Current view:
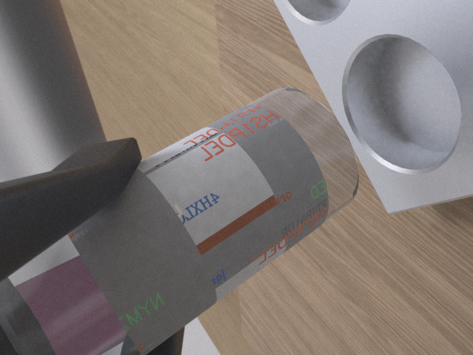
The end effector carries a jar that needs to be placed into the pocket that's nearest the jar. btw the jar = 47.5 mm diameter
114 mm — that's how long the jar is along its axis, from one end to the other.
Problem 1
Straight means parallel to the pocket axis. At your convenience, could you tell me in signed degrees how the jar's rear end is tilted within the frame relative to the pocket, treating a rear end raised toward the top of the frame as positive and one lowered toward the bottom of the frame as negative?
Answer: -5°

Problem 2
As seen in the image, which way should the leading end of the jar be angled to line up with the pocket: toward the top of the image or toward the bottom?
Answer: bottom

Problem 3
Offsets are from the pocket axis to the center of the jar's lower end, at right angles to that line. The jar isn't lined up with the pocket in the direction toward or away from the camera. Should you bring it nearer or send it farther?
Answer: Nearer

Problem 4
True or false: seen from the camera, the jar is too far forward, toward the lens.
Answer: False

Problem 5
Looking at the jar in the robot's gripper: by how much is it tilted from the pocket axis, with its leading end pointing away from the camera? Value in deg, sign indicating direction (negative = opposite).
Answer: 1

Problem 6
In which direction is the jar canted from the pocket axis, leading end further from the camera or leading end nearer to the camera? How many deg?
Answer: Further, 1°

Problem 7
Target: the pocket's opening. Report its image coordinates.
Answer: x=393, y=108

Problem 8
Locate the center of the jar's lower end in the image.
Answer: x=309, y=148

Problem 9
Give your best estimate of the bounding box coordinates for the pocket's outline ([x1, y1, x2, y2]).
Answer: [344, 38, 457, 170]

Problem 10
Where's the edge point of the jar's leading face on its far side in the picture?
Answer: x=282, y=161

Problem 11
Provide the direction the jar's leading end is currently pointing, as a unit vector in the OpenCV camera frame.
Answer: [0.79, -0.48, 0.38]

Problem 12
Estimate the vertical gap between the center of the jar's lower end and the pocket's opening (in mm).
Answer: 37 mm

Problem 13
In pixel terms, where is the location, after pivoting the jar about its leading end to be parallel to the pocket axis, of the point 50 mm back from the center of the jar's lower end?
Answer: x=184, y=209

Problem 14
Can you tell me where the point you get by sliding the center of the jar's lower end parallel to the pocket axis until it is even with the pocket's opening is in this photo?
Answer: x=383, y=112

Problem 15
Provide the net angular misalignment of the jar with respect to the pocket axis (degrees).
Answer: 5°
